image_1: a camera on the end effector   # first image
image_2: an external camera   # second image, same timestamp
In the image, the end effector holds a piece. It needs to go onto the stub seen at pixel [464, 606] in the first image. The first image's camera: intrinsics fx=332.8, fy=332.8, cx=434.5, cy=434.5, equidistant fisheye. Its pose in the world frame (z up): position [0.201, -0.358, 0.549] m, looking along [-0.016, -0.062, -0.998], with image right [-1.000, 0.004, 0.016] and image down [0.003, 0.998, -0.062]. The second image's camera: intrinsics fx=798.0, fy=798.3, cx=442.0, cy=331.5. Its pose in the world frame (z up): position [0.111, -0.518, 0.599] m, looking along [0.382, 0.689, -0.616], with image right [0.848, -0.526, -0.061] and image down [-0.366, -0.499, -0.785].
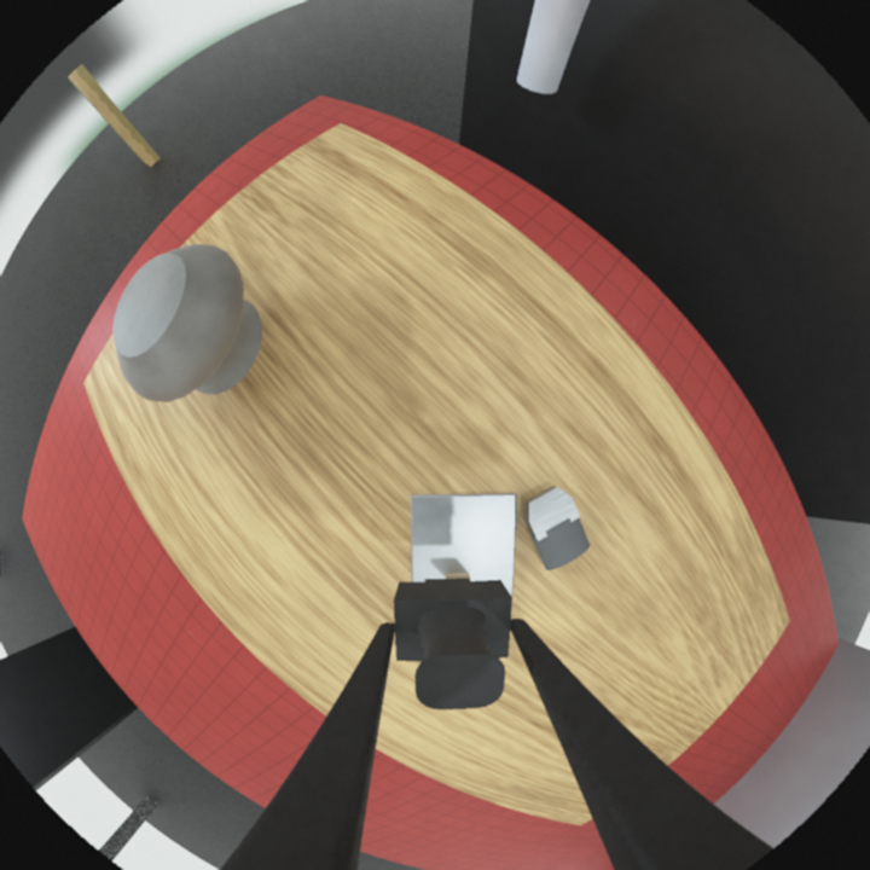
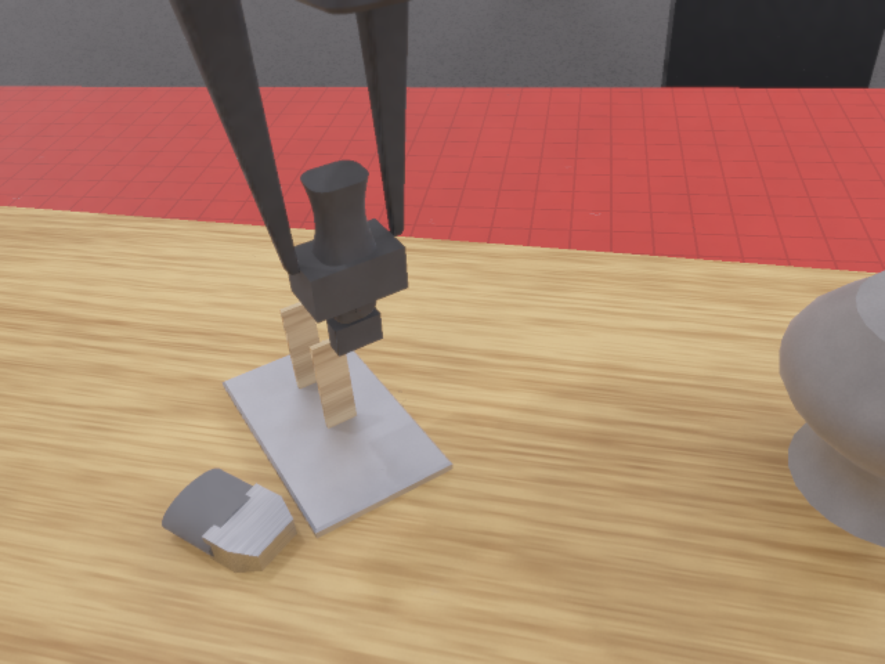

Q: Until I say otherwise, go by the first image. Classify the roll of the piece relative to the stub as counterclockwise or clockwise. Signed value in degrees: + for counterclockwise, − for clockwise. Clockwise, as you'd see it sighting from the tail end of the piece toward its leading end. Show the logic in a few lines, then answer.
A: Across its leading end, its midline runs from (424, 587) to (469, 586)
Matched to the stub, that would run from (424, 587) to (469, 586)
So it's rolled about 0°
=> 0
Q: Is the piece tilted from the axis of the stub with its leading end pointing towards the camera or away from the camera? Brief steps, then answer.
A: Leading end at (447, 587)
50 mm back along its center line: (455, 646)
If it were straight, that would be at (455, 652)
The difference has a component of 6.5 px towards the camera
At about 2.85 px/mm, that's 6.5 / 2.85 = 2.3 mm
Its tail end leans asin(2.3 / 50) = 3° that way, so its leading end points away from the camera
=> away
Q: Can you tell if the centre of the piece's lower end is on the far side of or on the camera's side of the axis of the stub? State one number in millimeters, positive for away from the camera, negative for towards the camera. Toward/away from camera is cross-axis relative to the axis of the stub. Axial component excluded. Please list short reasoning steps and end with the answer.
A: The first image: leading end at (447, 587), stub at (464, 606)
The second image: leading end at (357, 342), stub at (326, 341)
Let g be the gap along the axis, d the offset away from the first image's camera, and s the offset to the right in the first image
s ≈ -5.6 mm
In the first image it looks -9.7 mm out along the axis: 0.45 g + 0.89 d + 0.04 s = -9.7
In the second image it looks -2.2 mm out along the axis: 0.79 g + 0.54 d - 0.29 s = -2.2
Solving: g = 3.7 mm, d = -12.5 mm
=> -12.5
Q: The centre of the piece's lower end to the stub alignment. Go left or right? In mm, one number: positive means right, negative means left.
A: 5.6
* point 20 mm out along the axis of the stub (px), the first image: (469, 628)
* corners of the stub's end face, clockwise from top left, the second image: (309, 346), (340, 333), (343, 337), (311, 350)
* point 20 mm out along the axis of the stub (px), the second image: (317, 298)
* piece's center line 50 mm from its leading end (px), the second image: (341, 225)
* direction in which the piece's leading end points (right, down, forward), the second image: [0.03, 0.76, 0.64]
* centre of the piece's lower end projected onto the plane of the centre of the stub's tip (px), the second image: (358, 349)
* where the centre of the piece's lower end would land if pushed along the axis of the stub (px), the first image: (446, 583)
